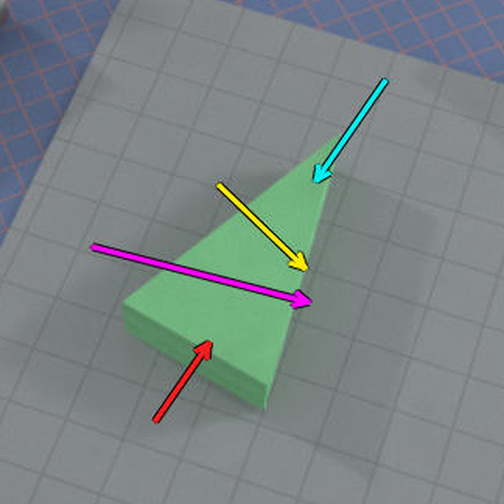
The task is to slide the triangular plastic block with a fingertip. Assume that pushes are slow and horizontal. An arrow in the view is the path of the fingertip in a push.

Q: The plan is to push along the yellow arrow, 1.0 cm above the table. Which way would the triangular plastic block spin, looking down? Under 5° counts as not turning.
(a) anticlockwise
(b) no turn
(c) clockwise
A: c
